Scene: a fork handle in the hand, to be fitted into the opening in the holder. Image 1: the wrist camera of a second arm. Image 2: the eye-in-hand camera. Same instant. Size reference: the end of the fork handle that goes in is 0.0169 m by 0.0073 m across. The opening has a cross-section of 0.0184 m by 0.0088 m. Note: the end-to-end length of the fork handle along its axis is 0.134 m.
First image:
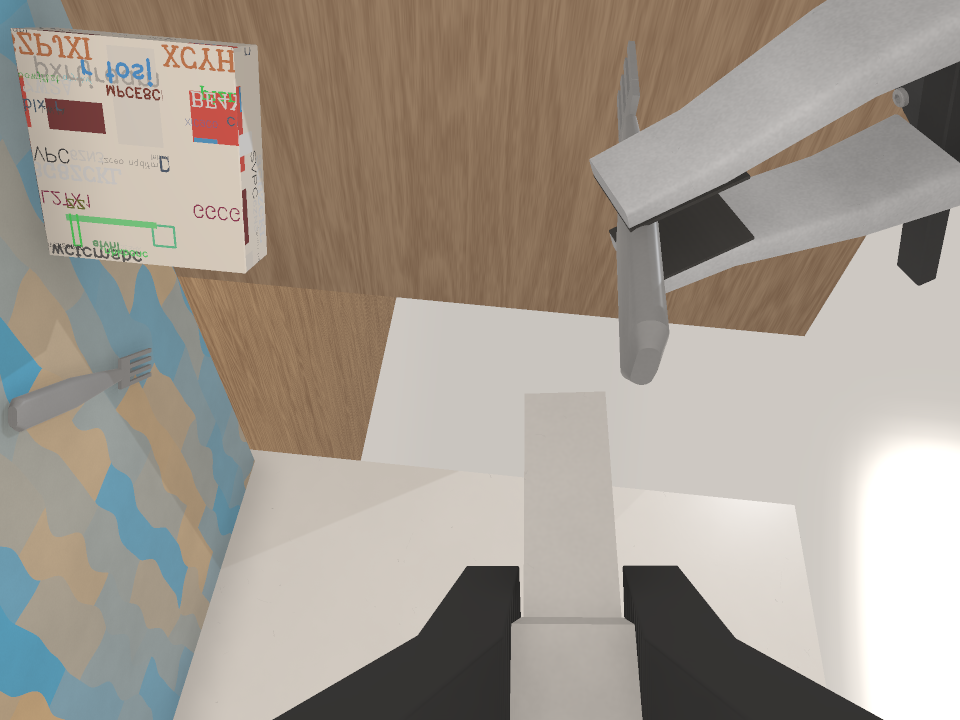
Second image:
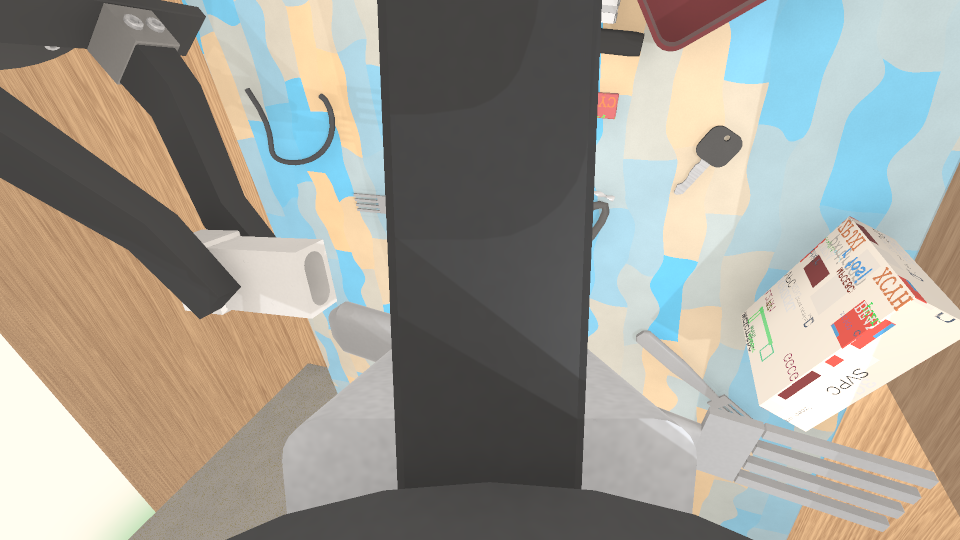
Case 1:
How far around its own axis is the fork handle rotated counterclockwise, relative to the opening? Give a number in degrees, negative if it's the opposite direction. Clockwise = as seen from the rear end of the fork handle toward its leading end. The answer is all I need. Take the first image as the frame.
9.4

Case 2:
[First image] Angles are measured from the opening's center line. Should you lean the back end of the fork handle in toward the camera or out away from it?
toward

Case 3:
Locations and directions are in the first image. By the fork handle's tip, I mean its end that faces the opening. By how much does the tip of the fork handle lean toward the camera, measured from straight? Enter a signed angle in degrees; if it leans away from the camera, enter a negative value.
9.4°

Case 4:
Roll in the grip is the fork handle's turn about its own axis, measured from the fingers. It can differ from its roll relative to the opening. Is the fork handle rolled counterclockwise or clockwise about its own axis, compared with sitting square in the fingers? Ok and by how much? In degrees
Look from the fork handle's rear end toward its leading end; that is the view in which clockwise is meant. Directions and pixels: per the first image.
Counterclockwise, 22.1 degrees

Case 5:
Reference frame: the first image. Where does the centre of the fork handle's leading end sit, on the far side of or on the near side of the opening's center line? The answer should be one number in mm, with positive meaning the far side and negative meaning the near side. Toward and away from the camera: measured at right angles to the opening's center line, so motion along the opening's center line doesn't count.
7.3

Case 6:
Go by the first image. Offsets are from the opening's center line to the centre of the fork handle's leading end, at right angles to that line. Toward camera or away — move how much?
7.3 mm toward the camera.

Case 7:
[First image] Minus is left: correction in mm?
-15.0 mm

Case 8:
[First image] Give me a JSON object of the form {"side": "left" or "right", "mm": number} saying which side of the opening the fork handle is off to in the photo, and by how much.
{"side": "right", "mm": 15.0}

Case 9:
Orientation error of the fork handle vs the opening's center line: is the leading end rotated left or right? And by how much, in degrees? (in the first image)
Left, 2.5 degrees

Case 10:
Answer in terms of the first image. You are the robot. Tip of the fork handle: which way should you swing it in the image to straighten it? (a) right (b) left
a
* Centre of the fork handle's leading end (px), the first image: (645, 366)
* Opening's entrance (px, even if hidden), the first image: (565, 428)
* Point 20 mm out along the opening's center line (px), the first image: (562, 338)
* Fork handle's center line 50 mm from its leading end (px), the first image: (635, 219)
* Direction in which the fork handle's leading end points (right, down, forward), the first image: [-0.11, 0.70, -0.70]
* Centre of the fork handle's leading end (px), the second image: (335, 323)
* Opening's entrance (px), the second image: (317, 278)
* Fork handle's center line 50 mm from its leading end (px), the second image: (499, 375)
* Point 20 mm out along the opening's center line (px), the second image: (370, 282)
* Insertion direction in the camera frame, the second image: [-0.95, -0.05, 0.31]
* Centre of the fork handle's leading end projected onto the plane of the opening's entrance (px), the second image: (287, 318)
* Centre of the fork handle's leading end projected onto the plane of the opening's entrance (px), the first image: (653, 444)

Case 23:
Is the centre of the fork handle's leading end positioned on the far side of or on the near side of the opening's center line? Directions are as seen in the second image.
Near side
